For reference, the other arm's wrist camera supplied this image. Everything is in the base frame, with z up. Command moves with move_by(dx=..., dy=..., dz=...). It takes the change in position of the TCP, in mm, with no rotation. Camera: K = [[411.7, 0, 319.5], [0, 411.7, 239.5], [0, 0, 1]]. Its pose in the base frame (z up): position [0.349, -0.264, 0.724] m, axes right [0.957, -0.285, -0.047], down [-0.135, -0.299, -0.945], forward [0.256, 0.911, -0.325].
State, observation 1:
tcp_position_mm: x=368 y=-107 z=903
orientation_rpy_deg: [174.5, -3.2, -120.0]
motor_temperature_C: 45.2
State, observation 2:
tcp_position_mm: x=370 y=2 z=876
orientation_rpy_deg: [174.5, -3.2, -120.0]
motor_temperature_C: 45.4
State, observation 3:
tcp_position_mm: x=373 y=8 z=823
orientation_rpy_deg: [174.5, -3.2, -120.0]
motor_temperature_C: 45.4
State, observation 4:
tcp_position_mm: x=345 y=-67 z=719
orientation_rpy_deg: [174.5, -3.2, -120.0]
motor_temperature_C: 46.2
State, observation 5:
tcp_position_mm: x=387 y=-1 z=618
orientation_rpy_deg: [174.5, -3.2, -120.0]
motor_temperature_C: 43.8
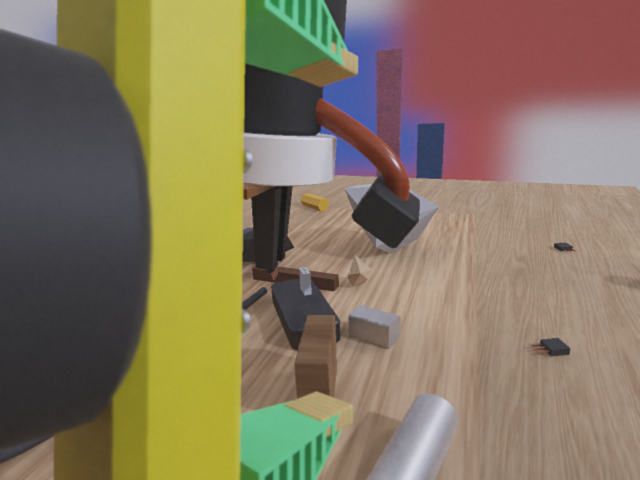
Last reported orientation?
[174.5, -3.2, -120.0]
